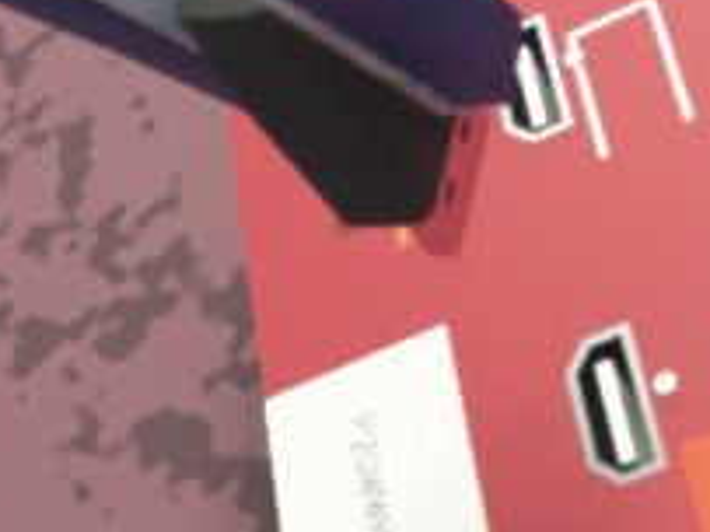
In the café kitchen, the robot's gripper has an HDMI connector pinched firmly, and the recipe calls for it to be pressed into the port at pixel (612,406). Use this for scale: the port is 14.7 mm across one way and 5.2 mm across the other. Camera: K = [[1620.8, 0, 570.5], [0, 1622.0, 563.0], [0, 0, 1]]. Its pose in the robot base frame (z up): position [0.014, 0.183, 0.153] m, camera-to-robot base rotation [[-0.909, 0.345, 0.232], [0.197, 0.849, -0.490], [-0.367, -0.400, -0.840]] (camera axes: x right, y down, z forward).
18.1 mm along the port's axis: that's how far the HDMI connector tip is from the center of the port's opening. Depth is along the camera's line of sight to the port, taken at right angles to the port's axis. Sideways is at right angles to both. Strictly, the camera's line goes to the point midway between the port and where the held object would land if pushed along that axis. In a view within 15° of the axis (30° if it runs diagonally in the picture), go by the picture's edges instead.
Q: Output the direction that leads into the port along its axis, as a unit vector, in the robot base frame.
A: [0.00, 0.00, -1.00]
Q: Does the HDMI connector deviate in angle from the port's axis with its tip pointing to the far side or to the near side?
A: Far side
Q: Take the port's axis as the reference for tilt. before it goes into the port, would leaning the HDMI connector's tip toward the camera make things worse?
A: no
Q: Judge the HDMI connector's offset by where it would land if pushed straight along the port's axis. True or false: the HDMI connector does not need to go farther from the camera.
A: True
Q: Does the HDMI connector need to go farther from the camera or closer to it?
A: Closer to the camera, by 16.0 mm.
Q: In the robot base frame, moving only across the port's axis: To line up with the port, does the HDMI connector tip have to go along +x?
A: No
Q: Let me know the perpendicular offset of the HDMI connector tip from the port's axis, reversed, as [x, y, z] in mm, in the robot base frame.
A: [-4.9, 15.2, 0.0]
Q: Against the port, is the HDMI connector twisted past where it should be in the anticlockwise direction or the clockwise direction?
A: clockwise
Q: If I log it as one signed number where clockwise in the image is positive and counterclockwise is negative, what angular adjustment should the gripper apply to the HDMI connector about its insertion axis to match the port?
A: -26°
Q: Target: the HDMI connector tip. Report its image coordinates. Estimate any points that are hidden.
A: [453, 188]
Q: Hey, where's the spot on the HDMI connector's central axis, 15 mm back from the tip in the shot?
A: [378, 86]
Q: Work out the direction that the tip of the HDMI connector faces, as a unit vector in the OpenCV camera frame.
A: [0.34, 0.34, 0.88]
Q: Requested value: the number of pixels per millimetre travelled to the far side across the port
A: 8.8
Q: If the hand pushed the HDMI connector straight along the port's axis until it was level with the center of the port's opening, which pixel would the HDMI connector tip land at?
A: [533, 299]
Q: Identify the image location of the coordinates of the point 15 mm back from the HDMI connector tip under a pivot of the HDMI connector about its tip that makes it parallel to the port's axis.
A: [373, 76]
